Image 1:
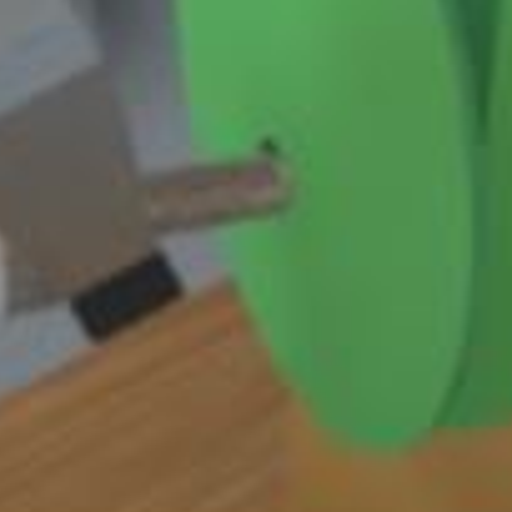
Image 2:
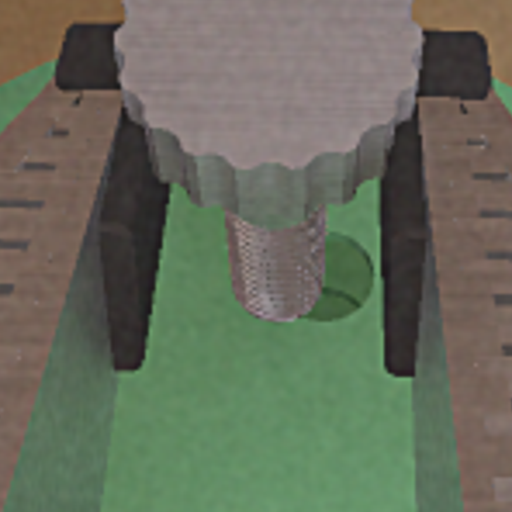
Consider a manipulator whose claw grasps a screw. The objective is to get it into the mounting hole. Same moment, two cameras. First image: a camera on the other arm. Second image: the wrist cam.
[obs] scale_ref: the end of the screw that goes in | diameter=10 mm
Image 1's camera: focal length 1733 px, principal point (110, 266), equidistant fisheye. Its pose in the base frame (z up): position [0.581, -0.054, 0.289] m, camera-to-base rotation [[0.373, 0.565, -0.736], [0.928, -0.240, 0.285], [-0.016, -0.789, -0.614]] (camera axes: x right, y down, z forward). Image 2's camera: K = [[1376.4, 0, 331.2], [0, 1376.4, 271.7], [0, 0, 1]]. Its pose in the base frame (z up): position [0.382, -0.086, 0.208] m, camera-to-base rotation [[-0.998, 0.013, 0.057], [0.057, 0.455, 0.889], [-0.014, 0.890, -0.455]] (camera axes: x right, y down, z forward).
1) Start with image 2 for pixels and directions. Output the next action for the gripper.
Move the screw 5 mm right and 1 mm to the far side. Then guide it straight in.
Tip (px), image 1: (277, 182)
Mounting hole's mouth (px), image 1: (272, 172)
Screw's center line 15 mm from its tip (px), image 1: (181, 200)
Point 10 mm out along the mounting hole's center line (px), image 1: (210, 185)
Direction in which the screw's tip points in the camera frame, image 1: [0.95, -0.18, 0.24]
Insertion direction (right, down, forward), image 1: [0.95, -0.20, 0.24]
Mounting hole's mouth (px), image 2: (323, 275)
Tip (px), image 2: (278, 282)
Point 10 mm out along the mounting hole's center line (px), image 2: (324, 230)
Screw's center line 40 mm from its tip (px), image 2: (270, 69)
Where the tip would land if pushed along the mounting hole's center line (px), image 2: (278, 288)
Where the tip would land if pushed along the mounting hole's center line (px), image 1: (285, 181)
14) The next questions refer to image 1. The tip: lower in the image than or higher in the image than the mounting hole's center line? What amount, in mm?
Lower, 2 mm
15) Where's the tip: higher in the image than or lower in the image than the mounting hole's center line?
Lower
